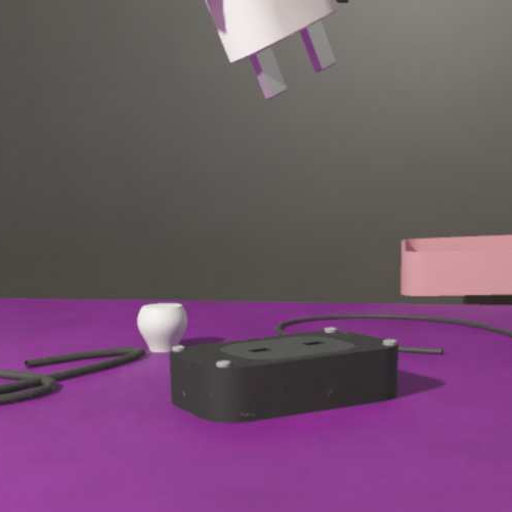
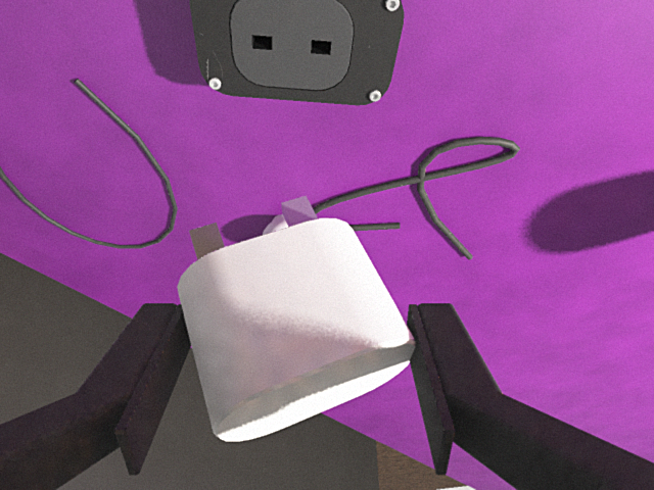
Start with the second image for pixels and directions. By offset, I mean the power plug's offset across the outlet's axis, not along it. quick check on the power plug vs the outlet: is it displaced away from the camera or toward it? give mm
toward the camera, 1.7 mm
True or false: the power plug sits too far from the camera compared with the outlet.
False
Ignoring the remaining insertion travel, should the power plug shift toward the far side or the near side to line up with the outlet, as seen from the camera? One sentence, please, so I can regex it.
It should shift toward the far side.
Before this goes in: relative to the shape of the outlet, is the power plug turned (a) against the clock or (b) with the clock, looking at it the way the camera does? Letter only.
a
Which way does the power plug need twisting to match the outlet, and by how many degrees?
Clockwise, 5°
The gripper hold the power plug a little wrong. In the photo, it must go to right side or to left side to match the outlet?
Right side
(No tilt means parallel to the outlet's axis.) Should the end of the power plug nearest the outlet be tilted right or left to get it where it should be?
right
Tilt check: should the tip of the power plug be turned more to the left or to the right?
right
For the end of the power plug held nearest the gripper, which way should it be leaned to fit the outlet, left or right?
left
